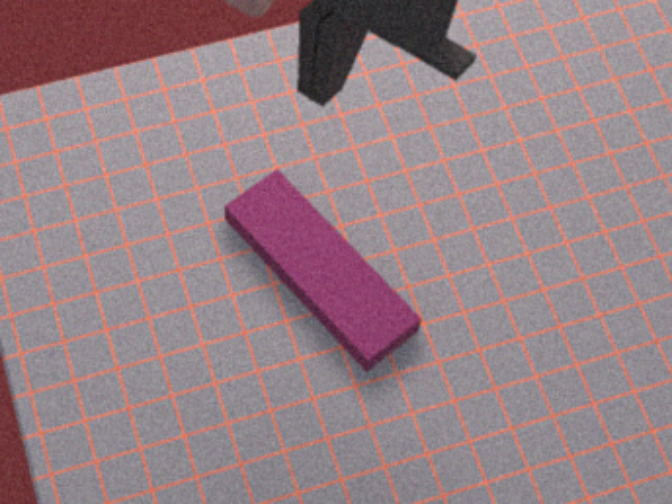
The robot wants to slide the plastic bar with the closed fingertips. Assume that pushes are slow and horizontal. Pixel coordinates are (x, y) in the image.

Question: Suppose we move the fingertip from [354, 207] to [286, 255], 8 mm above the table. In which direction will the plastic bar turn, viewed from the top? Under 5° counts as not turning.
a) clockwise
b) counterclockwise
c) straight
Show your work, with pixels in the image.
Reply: In the image, it goes mostly left.
The center of mass is at [320, 268].
The push's line passes above the center of mass.
Pushing left, above the center of mass, turns it counterclockwise.
Answer: b
